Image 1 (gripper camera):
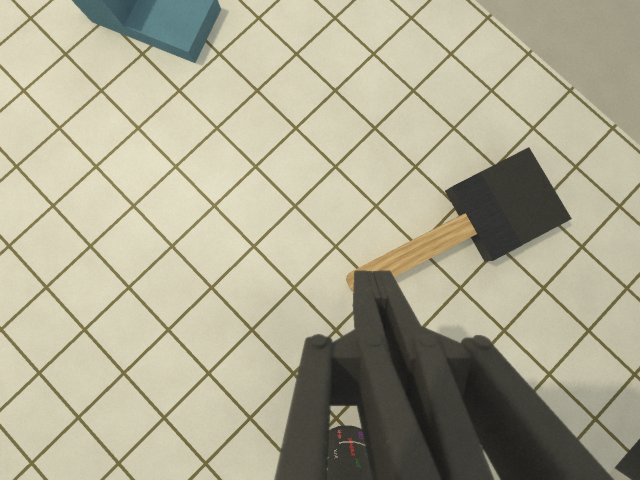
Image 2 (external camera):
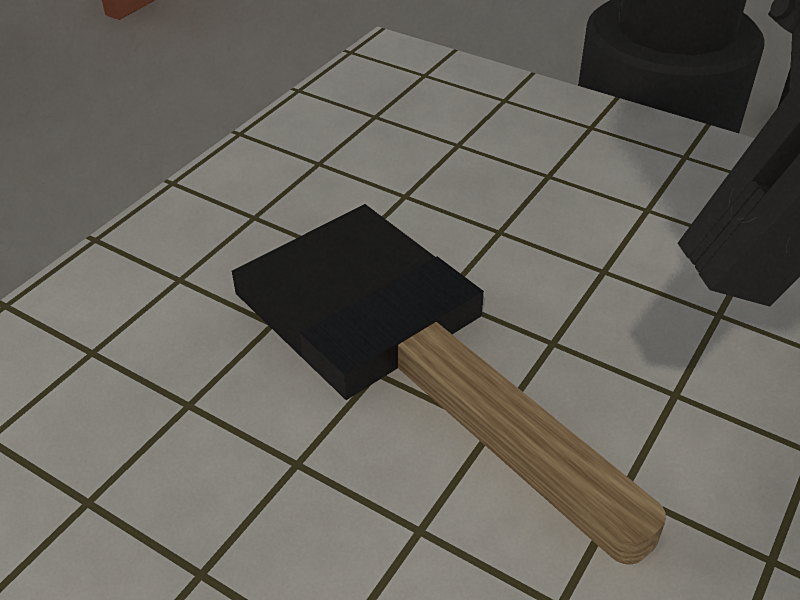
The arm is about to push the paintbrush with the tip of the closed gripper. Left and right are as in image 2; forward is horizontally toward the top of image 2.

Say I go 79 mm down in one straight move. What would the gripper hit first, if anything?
Nothing
